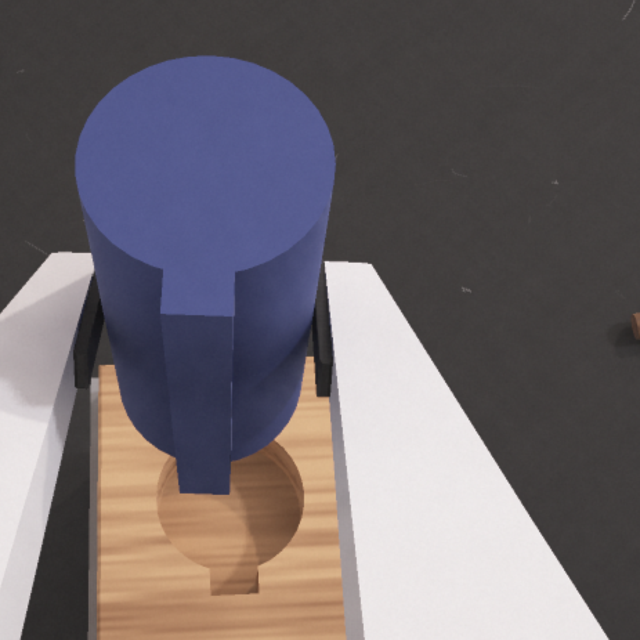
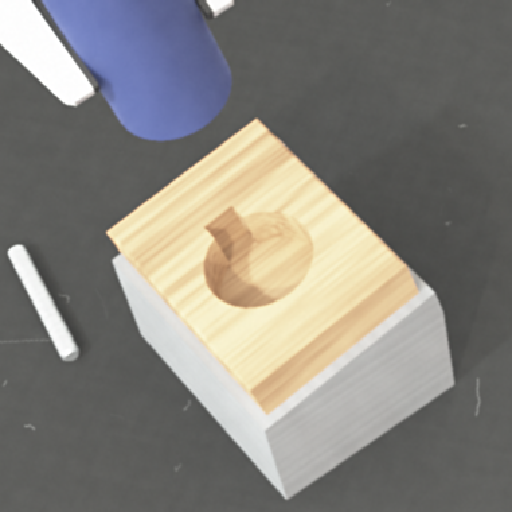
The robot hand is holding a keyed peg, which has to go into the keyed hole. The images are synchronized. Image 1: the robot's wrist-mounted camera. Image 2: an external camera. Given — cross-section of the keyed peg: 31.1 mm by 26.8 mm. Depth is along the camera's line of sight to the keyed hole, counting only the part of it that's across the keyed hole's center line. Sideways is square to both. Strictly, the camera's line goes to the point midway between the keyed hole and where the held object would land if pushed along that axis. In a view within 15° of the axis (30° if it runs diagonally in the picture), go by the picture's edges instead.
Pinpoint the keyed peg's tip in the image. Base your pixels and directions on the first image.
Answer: (210, 375)

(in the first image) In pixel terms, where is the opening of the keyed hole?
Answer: (230, 496)

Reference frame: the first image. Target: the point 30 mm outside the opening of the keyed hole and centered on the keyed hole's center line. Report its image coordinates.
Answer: (231, 445)

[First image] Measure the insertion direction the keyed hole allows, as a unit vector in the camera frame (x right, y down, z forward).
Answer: [0.00, 0.50, 0.87]

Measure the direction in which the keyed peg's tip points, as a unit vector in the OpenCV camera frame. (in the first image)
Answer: [0.00, 0.50, 0.87]

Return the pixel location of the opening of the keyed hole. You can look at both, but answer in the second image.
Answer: (258, 259)

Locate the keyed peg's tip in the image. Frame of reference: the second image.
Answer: (173, 91)

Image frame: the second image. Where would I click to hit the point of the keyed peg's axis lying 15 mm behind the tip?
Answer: (147, 47)

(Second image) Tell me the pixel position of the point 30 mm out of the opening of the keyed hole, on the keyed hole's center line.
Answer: (218, 192)

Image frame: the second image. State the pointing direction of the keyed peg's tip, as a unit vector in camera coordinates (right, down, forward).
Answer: [0.14, 0.47, 0.87]

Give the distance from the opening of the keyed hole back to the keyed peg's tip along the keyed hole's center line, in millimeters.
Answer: 64.8

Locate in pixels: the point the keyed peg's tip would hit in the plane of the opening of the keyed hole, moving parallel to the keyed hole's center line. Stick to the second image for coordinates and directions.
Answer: (265, 247)

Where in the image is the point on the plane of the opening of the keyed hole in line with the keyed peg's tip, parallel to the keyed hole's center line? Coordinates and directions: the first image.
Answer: (213, 503)

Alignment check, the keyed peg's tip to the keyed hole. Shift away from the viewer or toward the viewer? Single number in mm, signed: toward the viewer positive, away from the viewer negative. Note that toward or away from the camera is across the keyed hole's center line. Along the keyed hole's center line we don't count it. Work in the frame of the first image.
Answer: -1.4

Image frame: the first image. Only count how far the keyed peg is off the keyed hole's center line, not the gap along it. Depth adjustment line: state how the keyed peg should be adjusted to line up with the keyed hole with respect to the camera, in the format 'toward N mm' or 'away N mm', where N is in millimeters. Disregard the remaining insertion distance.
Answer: away 1.4 mm

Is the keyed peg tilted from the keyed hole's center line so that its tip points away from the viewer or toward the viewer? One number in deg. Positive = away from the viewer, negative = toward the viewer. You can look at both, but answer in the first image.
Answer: +0.1

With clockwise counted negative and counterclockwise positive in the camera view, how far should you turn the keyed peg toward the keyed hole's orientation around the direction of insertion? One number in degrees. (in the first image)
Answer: +4.9°

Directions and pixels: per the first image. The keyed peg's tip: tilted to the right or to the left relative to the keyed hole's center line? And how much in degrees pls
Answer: 0.0°

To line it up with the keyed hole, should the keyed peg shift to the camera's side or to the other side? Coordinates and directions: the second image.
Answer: the camera's side

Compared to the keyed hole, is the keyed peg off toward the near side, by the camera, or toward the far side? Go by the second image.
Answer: Toward the far side, 1.9 mm.
